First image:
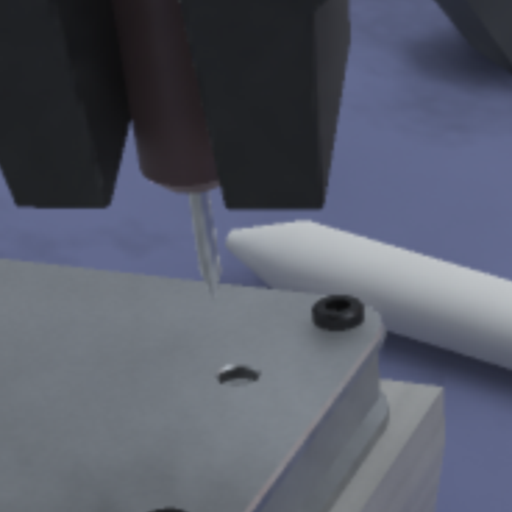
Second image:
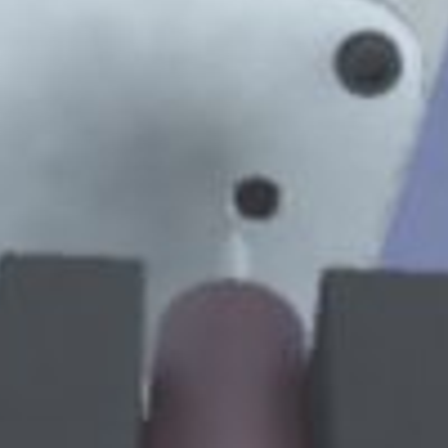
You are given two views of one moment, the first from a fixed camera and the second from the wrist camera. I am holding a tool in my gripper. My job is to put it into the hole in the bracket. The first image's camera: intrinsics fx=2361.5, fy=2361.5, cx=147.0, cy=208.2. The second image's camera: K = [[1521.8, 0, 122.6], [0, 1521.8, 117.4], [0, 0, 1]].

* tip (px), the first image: [214, 297]
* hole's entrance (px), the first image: [237, 375]
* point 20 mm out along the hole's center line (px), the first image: [222, 197]
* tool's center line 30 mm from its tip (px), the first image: [174, 33]
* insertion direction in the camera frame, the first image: [0.09, 0.91, 0.40]
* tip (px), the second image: [235, 229]
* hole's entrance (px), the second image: [256, 201]
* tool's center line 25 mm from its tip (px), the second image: [227, 419]
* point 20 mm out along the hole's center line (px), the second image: [264, 309]
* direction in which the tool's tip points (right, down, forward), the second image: [0.09, -0.44, 0.90]
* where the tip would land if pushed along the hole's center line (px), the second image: [233, 189]
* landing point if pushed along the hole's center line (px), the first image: [221, 369]
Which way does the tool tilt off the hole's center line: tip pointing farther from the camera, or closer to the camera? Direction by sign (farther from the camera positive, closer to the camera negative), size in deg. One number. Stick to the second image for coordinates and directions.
-5.6
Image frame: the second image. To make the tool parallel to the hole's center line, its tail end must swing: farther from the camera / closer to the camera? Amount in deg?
closer, 5.6°
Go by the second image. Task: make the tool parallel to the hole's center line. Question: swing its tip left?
yes
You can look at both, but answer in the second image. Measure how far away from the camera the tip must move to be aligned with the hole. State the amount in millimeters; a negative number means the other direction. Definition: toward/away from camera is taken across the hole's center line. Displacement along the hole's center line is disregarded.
1
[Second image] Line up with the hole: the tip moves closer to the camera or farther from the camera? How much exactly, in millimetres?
farther, 1 mm
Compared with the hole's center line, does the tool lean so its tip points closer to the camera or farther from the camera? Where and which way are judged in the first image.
farther
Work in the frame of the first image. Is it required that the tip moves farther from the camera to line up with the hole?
no
